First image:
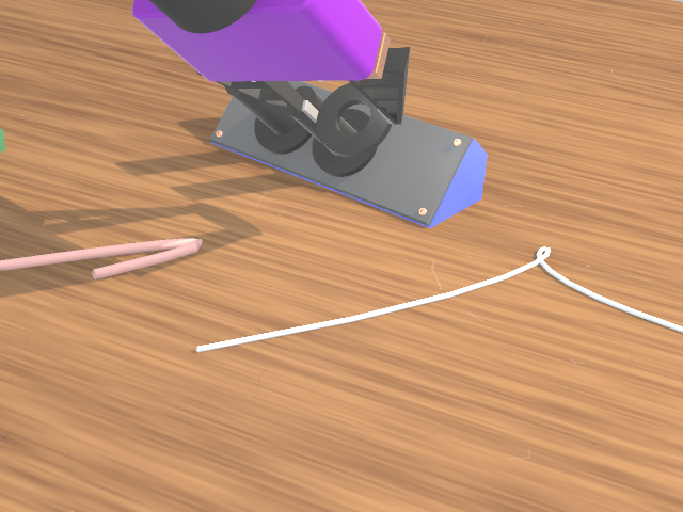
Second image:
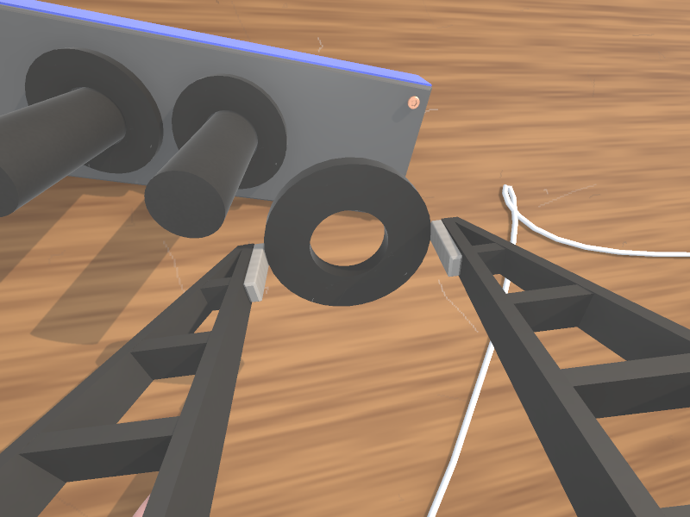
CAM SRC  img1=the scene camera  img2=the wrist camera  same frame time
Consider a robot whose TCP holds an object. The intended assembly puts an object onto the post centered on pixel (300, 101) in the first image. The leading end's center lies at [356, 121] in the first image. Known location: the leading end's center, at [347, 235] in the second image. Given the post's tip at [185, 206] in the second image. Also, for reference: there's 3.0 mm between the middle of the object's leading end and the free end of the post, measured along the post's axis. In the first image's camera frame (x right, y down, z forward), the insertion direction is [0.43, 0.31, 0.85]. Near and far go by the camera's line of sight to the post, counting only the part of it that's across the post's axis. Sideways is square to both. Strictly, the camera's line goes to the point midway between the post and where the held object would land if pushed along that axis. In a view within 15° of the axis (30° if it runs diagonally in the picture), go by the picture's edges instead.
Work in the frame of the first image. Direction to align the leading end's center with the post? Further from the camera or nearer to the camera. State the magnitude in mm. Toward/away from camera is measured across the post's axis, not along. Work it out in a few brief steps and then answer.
The first image: leading end at [356, 121], post at [300, 101]
The second image: leading end at [347, 235], post at [185, 206]
Let g be the gap along the axis, d the offset away from the first image's camera, and s the offset downward in the first image
s ≈ -12.0 mm
In the first image it looks -26.0 mm out along the axis: 0.63 g + 0.78 d + 0.01 s = -26.0
In the second image it looks 32.8 mm across the axis (right is positive): -0.98 d + 0.19 s = 32.8
Solving: g = 3.2 mm, d = -35.8 mm
Answer: further, 35.8 mm
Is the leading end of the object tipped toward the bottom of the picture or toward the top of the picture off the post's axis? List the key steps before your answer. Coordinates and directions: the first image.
Leading end at [356, 121]
10 mm back along its center line: [348, 111]
If it were straight, that would be at [347, 112]
The difference has a component of 1.1 px toward the top of the picture
At about 2.11 px/mm, that's 1.1 / 2.11 = 0.5 mm
Its rear end leans asin(0.5 / 10) = 3° that way, so its leading end points toward the bottom of the picture
Answer: down
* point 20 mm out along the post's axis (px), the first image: [281, 83]
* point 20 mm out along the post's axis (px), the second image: [150, 260]
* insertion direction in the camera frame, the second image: [-0.07, -0.61, 0.79]
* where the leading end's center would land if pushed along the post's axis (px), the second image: [346, 229]
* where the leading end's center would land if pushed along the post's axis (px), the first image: [358, 123]
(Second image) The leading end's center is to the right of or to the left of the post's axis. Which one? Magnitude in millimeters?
right, 37.4 mm
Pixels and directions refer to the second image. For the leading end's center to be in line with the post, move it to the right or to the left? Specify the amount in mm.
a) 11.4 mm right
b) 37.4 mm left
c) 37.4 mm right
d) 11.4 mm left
b
